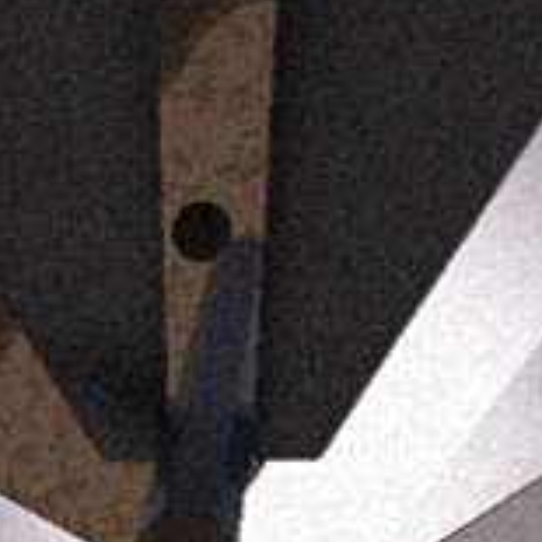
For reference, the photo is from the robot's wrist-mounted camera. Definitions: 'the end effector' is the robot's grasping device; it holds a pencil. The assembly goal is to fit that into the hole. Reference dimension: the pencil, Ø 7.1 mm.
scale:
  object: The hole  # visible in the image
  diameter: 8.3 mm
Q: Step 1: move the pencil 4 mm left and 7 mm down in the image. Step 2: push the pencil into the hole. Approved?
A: No. Swing the pencil's tail end 8 degrees right, pivoting on its leading end. Then make that move, and guide it straight in.
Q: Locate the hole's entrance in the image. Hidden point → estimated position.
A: [201, 232]
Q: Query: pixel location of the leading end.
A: [251, 230]
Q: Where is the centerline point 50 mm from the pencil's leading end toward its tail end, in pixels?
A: [220, 382]
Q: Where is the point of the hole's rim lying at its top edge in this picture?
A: [201, 201]
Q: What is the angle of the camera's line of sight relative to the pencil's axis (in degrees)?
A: 15 degrees
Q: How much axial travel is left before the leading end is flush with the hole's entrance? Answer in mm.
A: Can't tell exactly when looking along the axis: probably 12 to 34 mm. A look from the side would help.
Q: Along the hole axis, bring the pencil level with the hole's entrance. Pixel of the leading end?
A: [232, 175]
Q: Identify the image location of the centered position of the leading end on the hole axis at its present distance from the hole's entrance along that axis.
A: [215, 294]
